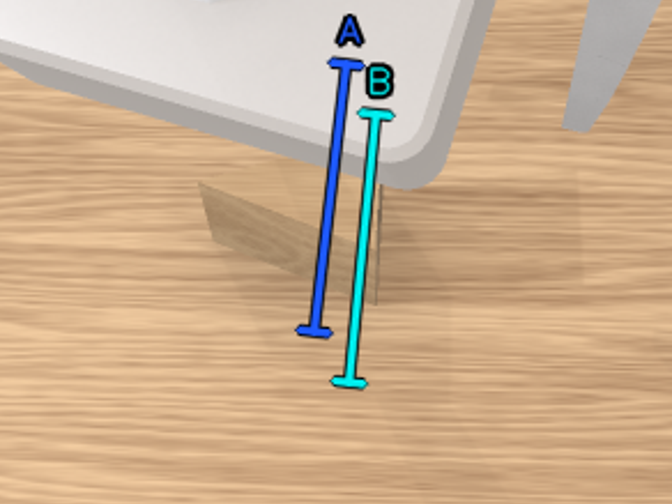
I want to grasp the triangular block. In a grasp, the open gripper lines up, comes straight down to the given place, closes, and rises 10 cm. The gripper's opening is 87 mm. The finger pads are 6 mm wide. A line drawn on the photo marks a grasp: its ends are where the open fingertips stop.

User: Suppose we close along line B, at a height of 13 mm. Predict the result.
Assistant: It's held firmly, and lifts cleanly.
